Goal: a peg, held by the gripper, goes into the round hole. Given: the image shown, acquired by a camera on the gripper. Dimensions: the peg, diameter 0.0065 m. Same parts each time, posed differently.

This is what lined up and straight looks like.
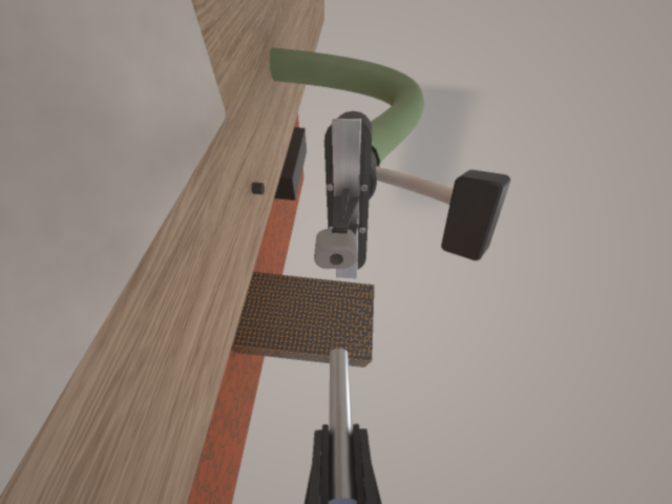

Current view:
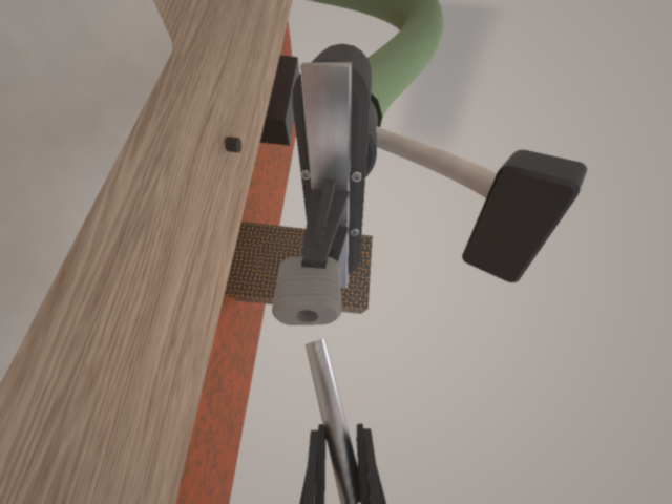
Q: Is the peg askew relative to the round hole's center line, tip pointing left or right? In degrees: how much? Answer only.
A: Left, 17 degrees
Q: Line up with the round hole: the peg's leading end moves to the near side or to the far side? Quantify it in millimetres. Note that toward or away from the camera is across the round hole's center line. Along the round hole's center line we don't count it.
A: Far side, 2.0 mm
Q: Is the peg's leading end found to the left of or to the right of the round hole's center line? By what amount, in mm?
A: Right, 3.1 mm
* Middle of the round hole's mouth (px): x=307, y=316

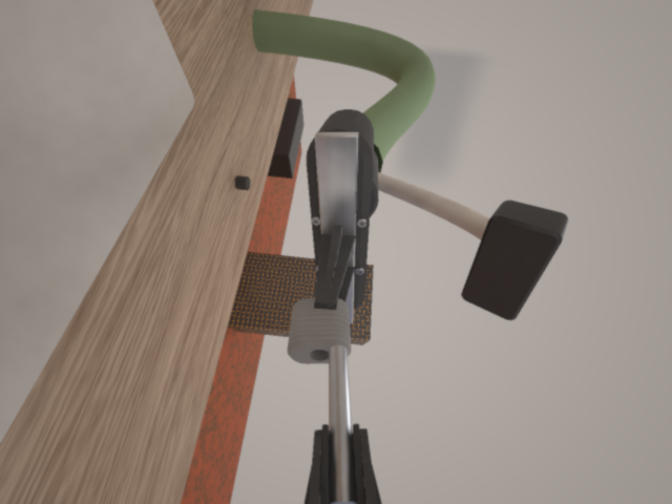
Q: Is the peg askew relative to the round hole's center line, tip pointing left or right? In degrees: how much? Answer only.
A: Left, 1 degree
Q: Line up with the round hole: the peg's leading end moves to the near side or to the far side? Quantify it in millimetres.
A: Far side, 7.3 mm
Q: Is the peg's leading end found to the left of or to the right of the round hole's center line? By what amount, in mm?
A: Right, 6.5 mm
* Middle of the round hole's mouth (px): x=319, y=355

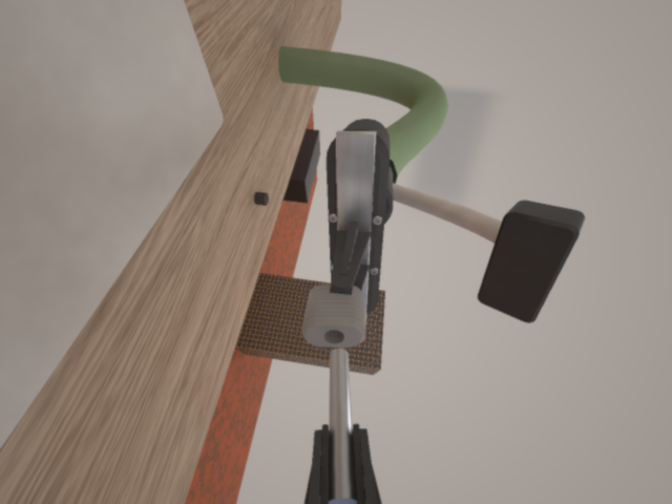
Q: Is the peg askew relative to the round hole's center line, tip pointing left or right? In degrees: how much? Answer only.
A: Left, 3 degrees
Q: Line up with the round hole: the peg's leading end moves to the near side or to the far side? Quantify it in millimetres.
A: Near side, 0.5 mm
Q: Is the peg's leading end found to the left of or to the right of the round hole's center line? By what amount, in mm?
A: Right, 1.9 mm
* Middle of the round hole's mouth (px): x=334, y=337

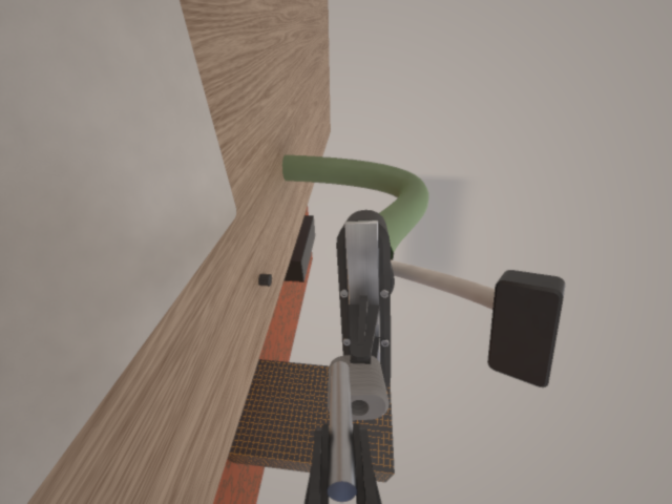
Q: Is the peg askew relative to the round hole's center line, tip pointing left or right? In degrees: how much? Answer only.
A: 0 degrees
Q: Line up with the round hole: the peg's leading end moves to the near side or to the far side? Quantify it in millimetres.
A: Far side, 19.0 mm
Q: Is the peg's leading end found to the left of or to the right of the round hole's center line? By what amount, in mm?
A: Left, 6.2 mm
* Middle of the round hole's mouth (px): x=359, y=408

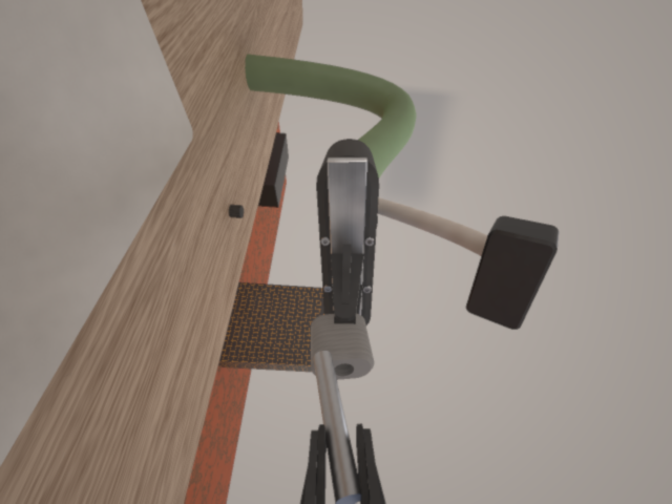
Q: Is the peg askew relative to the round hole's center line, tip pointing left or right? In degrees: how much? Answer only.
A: Left, 7 degrees
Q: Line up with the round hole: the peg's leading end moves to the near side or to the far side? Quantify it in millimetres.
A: Far side, 9.6 mm
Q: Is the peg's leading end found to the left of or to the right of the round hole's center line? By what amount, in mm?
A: Left, 7.4 mm
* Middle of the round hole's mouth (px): x=343, y=370

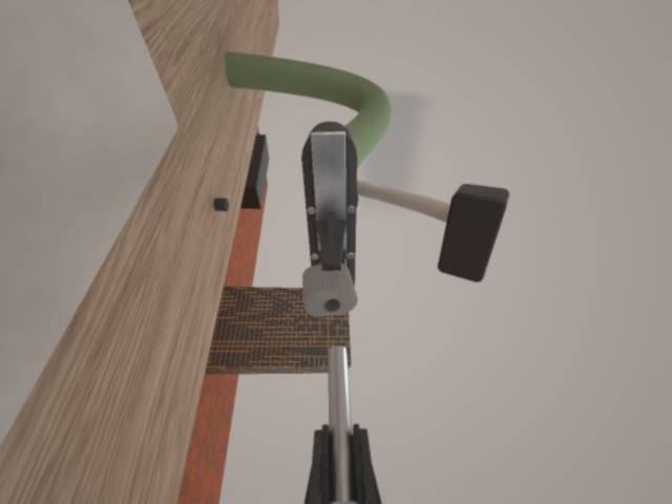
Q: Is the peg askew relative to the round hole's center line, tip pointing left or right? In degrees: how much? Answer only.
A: Right, 7 degrees
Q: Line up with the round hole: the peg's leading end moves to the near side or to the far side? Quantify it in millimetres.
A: Far side, 3.5 mm
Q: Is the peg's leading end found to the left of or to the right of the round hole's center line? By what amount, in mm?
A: Left, 1.4 mm
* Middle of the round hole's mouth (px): x=332, y=305

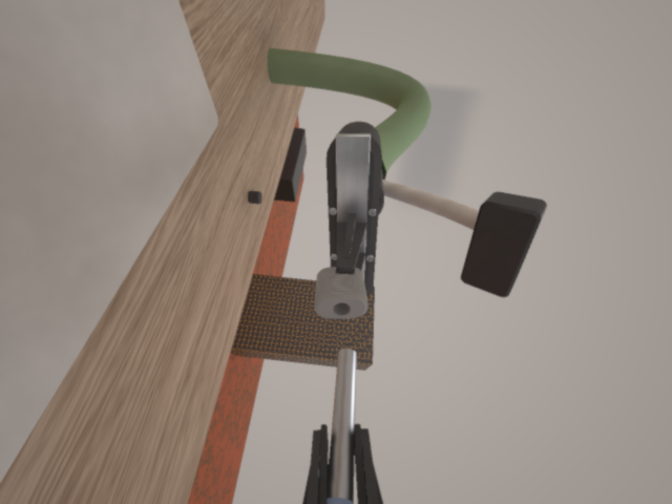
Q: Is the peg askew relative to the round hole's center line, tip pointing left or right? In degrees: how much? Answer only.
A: Right, 5 degrees
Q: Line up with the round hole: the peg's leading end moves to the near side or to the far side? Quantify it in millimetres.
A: Far side, 3.7 mm
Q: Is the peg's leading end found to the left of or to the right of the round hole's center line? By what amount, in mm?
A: Right, 1.2 mm
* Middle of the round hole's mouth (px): x=341, y=309
